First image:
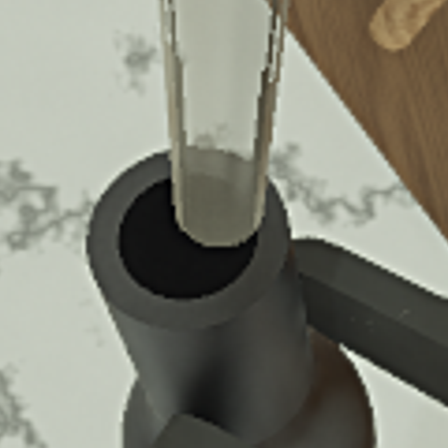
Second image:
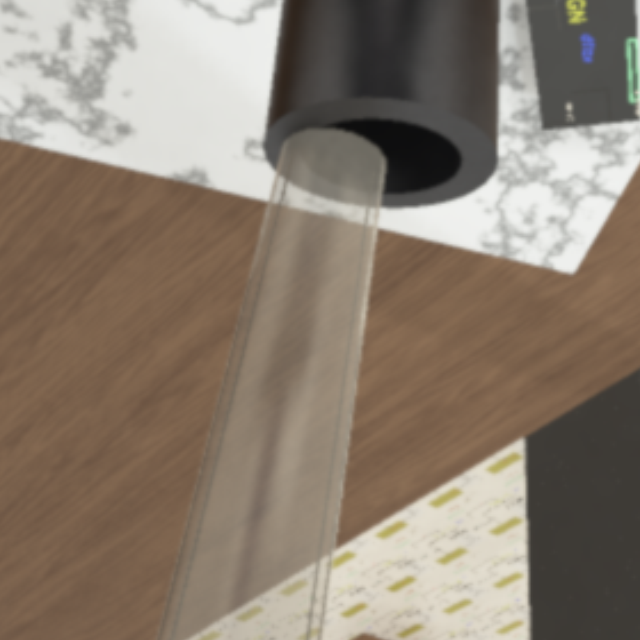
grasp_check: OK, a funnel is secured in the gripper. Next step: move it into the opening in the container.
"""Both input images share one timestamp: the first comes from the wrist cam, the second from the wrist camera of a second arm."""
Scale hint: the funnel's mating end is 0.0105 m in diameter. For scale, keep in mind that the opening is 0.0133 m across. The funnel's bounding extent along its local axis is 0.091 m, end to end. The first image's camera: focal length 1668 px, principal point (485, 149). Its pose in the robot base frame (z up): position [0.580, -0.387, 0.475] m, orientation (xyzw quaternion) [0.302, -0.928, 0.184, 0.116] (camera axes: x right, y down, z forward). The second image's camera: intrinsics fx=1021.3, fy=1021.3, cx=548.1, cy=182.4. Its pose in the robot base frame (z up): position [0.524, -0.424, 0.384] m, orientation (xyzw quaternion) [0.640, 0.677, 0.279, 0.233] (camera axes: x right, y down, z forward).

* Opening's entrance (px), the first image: (188, 235)
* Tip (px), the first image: (219, 206)
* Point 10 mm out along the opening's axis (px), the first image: (174, 188)
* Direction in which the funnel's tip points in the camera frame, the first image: [-0.15, 0.47, 0.87]
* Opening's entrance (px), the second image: (382, 158)
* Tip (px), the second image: (334, 158)
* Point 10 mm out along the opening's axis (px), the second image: (374, 270)
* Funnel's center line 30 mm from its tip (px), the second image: (261, 535)
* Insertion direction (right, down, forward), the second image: [-0.01, -0.89, 0.45]
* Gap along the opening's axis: 1 mm
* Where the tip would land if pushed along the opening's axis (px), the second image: (334, 151)
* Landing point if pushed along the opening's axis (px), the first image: (220, 209)

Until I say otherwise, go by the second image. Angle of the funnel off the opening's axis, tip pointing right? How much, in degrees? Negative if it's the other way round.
4.4

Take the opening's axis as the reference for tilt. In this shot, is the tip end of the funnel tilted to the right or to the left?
It's tilted to the right.

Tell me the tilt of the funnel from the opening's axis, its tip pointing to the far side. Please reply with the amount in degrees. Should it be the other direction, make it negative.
5.2

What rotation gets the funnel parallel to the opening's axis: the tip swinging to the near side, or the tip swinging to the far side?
Near side

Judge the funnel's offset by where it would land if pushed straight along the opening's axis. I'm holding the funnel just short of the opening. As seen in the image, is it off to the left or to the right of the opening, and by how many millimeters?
To the left, 4 mm

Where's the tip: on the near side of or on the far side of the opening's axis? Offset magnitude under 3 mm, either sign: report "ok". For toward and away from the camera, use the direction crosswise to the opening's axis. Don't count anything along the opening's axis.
ok

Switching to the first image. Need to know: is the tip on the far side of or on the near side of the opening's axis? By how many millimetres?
Far side, 2 mm

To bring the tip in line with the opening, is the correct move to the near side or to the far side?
Near side

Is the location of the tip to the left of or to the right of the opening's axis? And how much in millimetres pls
Right, 4 mm

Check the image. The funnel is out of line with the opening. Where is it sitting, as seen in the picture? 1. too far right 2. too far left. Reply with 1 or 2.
1
